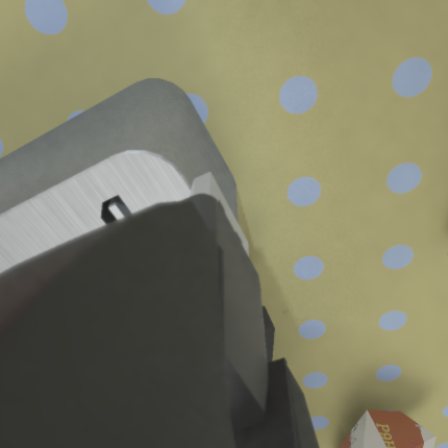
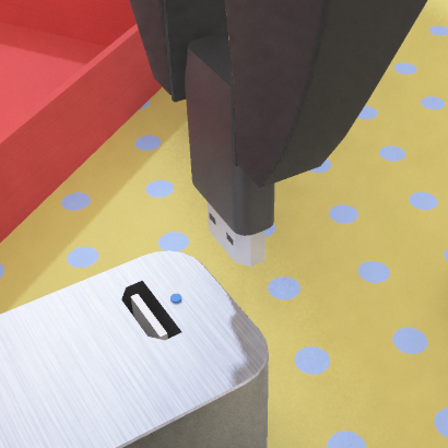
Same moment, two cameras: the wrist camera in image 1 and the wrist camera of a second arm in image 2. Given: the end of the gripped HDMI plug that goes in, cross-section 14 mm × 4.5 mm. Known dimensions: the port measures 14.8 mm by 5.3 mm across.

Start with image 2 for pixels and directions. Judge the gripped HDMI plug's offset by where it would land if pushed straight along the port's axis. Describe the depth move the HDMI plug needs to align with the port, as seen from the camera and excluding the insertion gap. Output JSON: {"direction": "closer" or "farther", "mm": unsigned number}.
{"direction": "closer", "mm": 8.1}

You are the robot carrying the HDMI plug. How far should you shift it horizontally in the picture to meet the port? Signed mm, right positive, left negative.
-15.6 mm

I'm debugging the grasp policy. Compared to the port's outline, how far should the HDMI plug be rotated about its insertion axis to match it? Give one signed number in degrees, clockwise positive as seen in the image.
-2.4°

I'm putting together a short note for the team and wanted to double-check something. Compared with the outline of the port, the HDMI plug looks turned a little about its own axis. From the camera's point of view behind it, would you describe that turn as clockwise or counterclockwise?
Clockwise

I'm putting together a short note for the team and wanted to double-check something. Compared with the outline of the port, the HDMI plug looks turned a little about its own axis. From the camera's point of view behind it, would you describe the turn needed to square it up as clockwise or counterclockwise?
Counterclockwise
